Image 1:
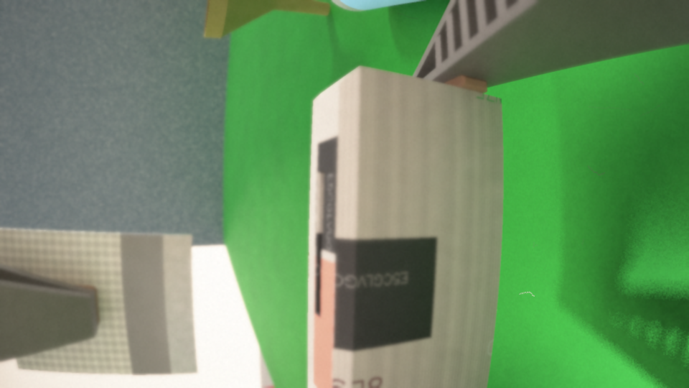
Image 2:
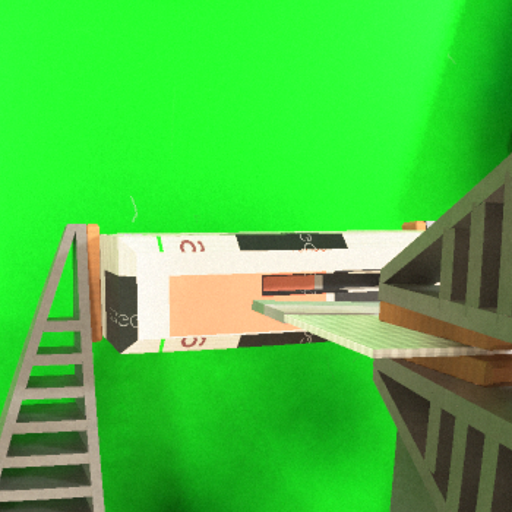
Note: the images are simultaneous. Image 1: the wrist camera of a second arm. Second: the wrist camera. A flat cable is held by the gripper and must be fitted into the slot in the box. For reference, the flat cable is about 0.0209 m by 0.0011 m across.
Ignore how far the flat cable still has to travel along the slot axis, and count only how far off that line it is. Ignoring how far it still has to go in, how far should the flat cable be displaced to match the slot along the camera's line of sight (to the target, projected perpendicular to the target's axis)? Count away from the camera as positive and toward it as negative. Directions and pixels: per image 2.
+8.4 mm
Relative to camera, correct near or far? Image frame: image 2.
Far
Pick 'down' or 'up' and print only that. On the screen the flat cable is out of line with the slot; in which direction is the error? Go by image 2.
down
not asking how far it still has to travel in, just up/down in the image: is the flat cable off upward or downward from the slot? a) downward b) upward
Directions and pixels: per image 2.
a
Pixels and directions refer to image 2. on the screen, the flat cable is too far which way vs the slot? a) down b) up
a
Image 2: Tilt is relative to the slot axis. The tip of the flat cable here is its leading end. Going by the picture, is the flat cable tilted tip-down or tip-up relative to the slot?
tip-up
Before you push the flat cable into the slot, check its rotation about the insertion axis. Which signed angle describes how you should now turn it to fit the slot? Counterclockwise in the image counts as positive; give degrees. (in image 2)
+3.7°
